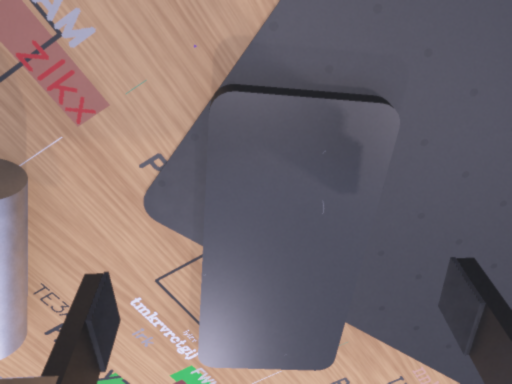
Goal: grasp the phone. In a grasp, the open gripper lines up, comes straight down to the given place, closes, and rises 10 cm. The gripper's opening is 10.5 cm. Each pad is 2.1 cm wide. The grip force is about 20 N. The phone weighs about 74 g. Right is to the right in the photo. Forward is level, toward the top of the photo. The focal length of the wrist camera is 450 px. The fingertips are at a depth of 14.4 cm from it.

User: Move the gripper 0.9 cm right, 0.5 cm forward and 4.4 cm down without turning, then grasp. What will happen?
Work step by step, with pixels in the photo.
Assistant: Open fingertips: [160, 206] and [424, 196]
Their height above the table: 1.2 cm
Way in: clear.
Between the pads: nothing. They close 0.4 cm short of it.
Answer: The fingers miss it, and close on air.

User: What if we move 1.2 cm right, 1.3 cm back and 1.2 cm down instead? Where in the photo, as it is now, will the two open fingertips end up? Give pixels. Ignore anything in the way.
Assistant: [161, 299] and [454, 286]

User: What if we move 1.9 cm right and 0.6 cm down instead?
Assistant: [179, 280] and [492, 267]

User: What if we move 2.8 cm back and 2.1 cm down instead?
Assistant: [139, 310] and [407, 298]

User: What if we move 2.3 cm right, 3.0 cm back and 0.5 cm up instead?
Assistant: [193, 370] and [495, 356]
